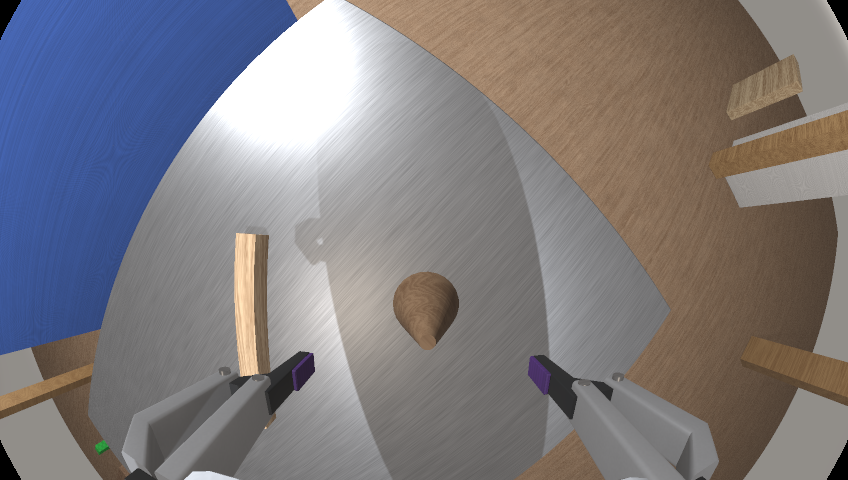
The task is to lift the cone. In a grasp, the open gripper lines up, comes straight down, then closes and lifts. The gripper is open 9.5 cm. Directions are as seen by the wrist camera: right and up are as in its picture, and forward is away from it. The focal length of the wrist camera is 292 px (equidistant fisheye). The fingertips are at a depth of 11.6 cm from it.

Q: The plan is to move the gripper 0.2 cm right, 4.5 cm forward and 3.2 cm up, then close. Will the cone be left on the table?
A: Yes
